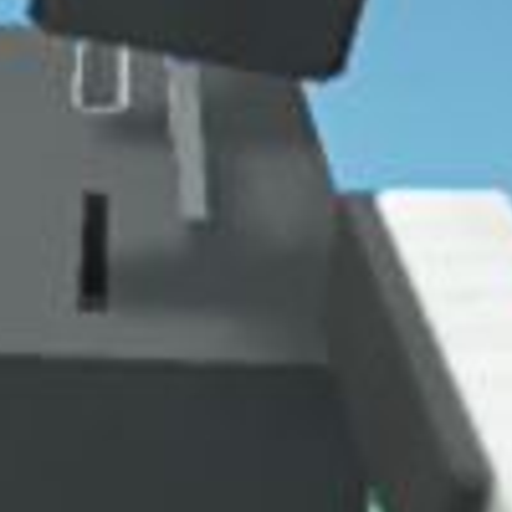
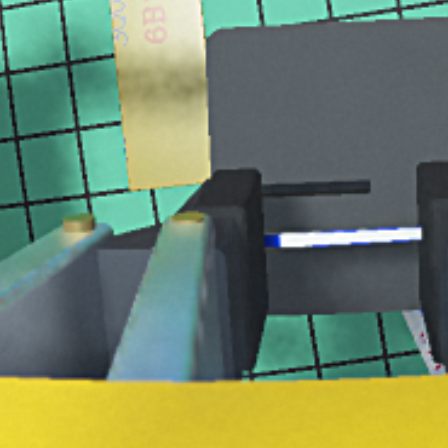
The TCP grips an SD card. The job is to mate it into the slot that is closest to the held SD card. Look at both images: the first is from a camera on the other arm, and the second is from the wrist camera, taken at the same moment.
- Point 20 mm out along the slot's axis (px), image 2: (301, 197)
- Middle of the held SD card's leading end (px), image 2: (309, 237)
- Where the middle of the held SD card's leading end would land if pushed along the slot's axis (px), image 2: (310, 234)
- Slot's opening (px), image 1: (94, 246)
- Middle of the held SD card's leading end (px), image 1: (189, 196)
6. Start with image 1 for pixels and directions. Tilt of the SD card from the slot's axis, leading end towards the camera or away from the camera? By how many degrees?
17° towards
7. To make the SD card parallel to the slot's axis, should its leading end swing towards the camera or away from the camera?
Away
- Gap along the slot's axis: 5.7 mm
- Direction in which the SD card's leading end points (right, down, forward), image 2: [-0.26, 0.20, 0.95]
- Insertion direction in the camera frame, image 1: [0.01, 0.91, 0.41]
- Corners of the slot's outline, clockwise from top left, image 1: (84, 191), (108, 191), (106, 311), (77, 310)
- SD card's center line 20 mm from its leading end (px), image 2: (334, 237)
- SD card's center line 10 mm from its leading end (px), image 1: (182, 92)
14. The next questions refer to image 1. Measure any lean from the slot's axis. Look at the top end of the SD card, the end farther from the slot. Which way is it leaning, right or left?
Left
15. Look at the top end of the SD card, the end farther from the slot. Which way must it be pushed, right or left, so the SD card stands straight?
Right
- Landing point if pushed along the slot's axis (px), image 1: (186, 248)
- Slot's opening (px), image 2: (308, 189)
